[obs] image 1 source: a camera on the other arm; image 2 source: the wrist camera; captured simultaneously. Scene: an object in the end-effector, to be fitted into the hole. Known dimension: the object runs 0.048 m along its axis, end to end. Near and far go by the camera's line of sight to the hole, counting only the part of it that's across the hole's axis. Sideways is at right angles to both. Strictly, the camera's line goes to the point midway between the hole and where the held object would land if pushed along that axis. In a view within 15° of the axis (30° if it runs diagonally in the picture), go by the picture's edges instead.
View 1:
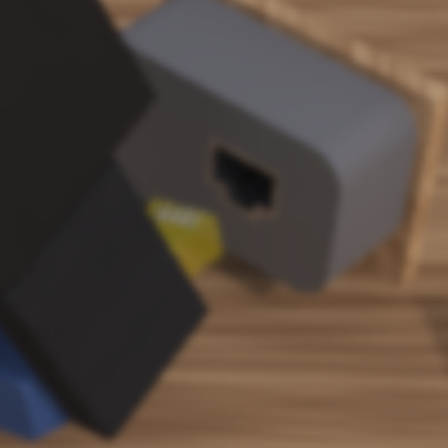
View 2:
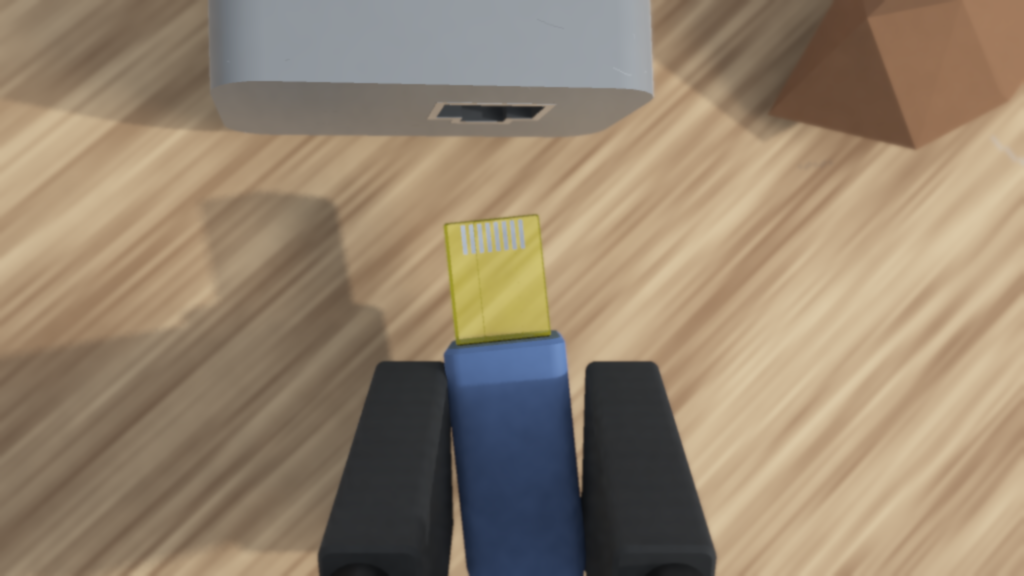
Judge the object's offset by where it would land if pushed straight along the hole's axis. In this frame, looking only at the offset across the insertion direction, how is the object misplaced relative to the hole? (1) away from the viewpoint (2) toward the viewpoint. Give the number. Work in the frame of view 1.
1

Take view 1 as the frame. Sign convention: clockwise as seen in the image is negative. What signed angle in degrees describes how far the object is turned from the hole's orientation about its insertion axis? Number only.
13

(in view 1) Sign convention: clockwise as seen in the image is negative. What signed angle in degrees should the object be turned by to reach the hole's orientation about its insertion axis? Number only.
-13

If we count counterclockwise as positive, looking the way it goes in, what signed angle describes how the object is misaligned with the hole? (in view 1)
13°

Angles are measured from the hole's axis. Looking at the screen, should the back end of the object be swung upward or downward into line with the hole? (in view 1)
upward

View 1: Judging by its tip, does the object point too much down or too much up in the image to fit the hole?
up

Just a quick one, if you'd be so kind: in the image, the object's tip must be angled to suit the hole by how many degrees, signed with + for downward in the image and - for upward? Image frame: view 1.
+6°

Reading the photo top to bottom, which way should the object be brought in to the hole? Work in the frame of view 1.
Toward the top

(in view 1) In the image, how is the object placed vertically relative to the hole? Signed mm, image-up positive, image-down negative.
-0.9 mm
